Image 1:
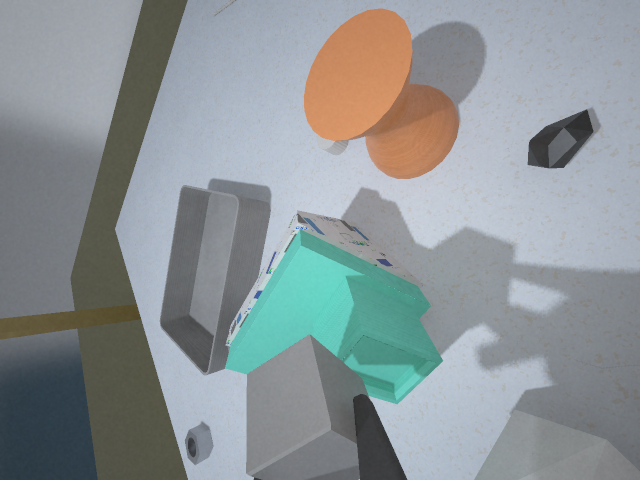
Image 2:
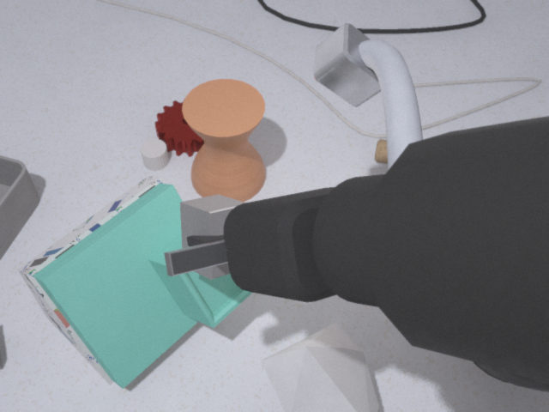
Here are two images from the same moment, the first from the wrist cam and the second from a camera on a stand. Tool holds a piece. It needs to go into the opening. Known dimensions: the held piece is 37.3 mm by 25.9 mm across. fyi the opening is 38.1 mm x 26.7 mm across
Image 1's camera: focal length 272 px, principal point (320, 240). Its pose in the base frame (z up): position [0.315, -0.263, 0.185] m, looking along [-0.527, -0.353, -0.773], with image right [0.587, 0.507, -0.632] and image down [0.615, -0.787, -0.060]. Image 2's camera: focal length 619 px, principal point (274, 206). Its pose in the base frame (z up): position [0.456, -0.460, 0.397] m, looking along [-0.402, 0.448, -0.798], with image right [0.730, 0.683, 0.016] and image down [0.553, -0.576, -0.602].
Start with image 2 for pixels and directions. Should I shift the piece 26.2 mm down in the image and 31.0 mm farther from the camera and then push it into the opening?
No. Tilt the piece's back end 5° up in the image and 7° closer to the camera, pivoting on its leading end. Roll it 26° counterclockwise, as seen from its back end. Then make that move, and push it straight in.

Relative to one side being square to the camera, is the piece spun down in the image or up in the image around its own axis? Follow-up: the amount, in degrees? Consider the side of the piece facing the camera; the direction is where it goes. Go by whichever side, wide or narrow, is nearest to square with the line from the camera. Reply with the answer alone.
29° down

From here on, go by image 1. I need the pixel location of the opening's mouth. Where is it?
(381, 370)

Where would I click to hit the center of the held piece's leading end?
(309, 374)

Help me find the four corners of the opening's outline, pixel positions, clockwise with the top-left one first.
(364, 339), (430, 364), (395, 397), (331, 377)

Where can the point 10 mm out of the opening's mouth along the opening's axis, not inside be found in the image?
(388, 391)

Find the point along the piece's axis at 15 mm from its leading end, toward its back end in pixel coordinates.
(317, 417)

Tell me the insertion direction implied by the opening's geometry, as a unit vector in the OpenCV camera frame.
[-0.10, -0.46, 0.88]

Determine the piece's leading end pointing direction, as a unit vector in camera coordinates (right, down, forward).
[-0.22, -0.51, 0.83]

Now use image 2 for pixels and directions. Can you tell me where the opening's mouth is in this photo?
(217, 281)

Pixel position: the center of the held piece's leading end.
(200, 229)

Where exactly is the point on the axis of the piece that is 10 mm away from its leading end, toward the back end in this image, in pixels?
(210, 233)

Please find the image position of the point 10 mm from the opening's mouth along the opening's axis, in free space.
(225, 284)

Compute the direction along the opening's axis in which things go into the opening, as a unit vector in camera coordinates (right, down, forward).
[-0.60, -0.09, 0.80]

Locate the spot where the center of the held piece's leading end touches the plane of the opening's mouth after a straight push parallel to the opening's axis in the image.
(187, 226)

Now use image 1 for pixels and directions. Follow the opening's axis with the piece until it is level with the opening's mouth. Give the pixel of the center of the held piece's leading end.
(306, 342)

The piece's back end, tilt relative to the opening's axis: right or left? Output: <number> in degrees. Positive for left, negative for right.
-6

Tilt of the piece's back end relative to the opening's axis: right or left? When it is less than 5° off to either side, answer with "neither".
Right
